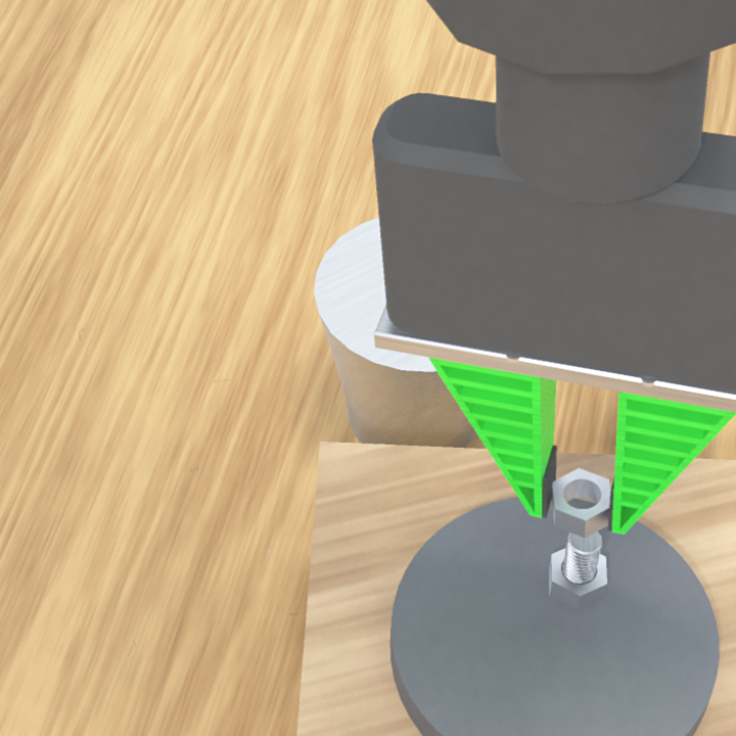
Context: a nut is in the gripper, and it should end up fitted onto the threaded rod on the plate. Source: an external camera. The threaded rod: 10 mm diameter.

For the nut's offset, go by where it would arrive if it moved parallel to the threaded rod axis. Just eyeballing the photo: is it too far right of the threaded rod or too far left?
It's too far left.

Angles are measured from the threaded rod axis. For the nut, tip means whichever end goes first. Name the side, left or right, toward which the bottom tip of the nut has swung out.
right

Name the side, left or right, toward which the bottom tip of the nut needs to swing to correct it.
left

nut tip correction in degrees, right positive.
-5

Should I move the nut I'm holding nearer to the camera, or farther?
I should move it nearer.
